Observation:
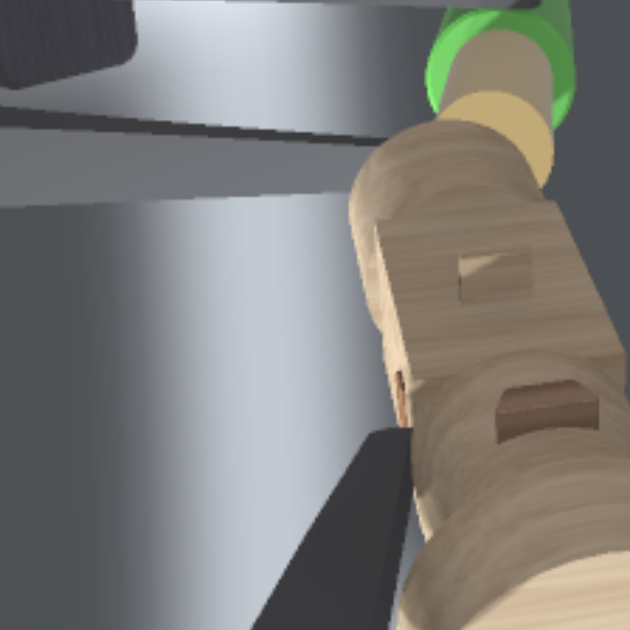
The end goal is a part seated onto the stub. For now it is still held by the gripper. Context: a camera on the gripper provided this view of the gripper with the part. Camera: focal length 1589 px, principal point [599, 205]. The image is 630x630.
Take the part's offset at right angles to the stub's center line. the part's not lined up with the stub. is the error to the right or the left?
to the left
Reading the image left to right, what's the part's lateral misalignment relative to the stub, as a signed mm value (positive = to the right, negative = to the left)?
-4.0 mm
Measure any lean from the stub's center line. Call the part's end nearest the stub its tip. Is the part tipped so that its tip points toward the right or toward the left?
Its tip points toward the left.
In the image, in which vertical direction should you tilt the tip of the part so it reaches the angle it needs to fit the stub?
Down
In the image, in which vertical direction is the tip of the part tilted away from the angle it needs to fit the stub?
Up
